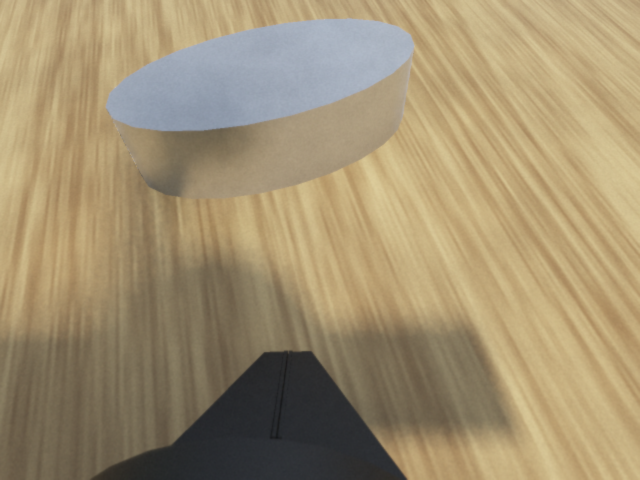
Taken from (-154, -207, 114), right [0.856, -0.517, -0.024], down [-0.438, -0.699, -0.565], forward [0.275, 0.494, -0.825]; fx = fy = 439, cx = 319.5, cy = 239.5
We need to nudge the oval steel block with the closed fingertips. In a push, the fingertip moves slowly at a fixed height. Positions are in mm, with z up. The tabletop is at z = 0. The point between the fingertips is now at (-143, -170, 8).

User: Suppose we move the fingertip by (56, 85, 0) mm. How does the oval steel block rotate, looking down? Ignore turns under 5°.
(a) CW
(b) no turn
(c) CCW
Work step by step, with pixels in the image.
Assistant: The push goes from (288, 358) to (310, 95).
In the image, it goes mostly up.
The center of mass is at (272, 106). Projected to the push's height, it's at (275, 121).
The push's line passes right of the center of mass.
Pushing up, right of the center of mass, turns it counterclockwise.
Answer: c

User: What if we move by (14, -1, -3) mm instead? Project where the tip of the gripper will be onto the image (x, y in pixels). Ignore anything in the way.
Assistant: (339, 335)

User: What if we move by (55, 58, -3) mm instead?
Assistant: (346, 143)

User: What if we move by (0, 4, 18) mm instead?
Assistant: (272, 313)
